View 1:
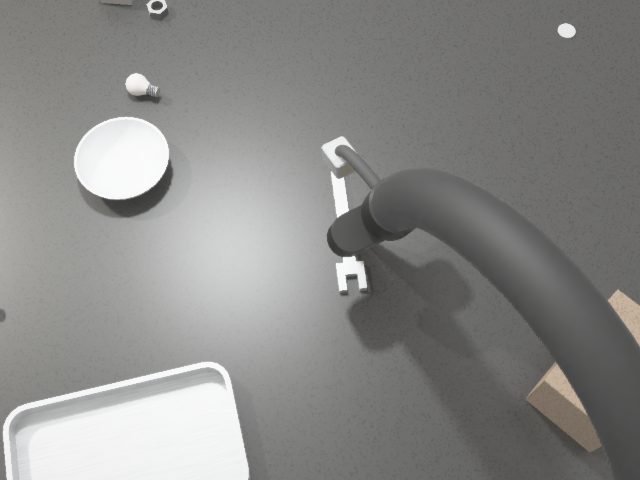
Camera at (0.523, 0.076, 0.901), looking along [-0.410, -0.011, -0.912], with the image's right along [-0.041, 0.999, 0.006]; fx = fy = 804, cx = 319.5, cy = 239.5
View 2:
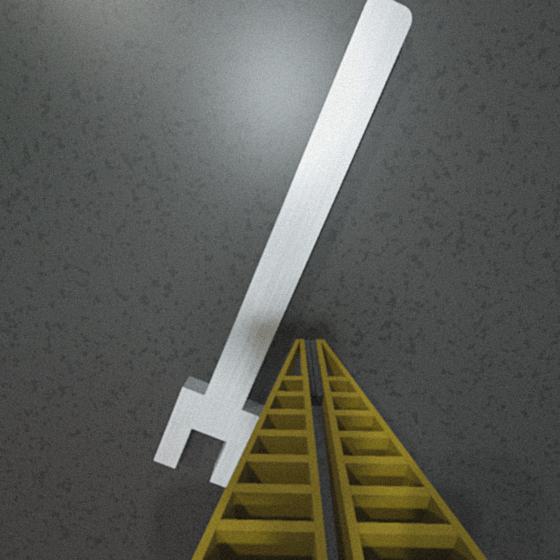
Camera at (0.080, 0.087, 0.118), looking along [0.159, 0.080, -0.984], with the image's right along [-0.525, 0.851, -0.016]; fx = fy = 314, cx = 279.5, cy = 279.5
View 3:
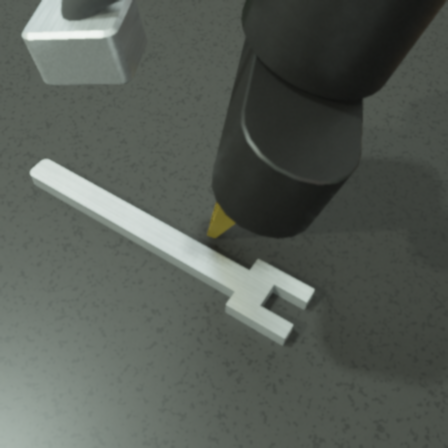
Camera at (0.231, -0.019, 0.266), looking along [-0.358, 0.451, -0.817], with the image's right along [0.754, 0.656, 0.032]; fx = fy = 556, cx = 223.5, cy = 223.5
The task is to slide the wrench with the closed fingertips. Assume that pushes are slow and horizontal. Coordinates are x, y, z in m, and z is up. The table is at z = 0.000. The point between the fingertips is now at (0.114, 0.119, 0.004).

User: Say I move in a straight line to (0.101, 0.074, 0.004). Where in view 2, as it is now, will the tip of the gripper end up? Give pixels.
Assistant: (226, 254)

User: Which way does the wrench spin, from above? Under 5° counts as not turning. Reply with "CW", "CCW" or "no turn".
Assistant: CW

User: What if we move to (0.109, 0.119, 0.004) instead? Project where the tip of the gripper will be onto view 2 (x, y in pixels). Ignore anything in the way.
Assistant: (317, 333)

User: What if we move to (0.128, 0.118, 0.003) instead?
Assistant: (288, 369)
